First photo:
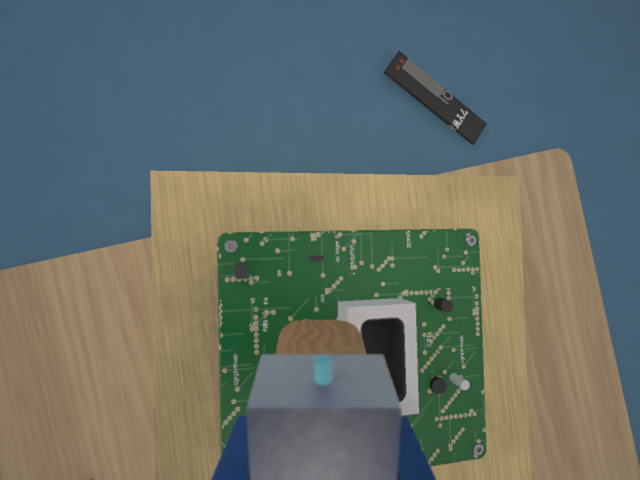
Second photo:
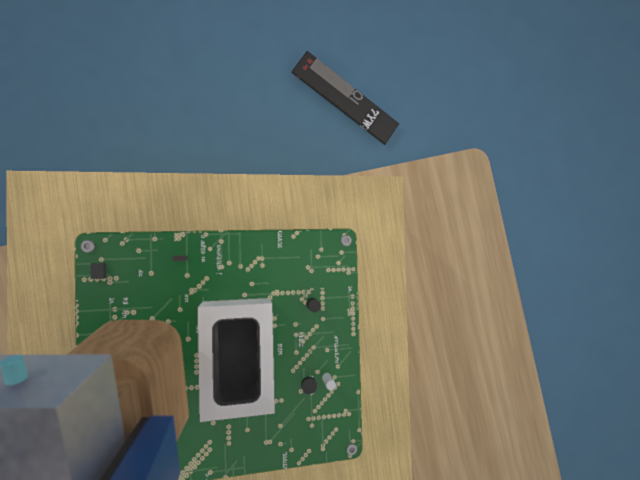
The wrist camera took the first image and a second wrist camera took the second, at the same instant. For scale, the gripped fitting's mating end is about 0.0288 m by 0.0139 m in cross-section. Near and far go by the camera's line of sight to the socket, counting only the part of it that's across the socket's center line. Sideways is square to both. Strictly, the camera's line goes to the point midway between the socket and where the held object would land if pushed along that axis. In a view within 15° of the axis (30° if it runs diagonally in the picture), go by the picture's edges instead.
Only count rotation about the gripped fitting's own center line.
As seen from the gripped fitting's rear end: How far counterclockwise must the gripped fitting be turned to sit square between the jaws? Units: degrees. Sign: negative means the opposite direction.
0

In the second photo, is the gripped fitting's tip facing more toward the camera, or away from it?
Away
